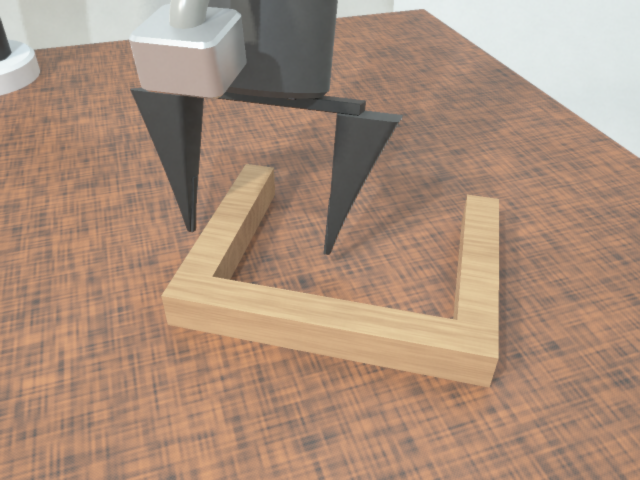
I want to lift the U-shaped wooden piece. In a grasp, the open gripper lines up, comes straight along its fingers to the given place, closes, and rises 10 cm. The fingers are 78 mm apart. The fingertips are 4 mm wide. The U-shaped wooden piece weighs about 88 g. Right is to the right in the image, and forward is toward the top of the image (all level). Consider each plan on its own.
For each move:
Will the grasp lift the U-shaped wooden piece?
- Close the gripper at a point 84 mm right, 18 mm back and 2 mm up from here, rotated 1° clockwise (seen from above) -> No.
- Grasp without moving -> Yes.
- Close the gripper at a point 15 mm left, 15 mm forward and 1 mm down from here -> Yes.
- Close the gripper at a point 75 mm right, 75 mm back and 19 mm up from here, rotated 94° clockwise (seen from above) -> No.
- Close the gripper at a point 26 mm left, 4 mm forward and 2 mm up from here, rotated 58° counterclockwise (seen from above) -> No.
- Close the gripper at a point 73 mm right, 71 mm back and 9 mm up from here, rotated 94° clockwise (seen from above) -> Yes.
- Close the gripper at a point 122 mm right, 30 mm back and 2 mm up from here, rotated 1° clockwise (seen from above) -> Yes.
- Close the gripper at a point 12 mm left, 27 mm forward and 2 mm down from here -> Yes.
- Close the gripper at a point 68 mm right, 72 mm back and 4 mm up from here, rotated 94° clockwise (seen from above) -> Yes.
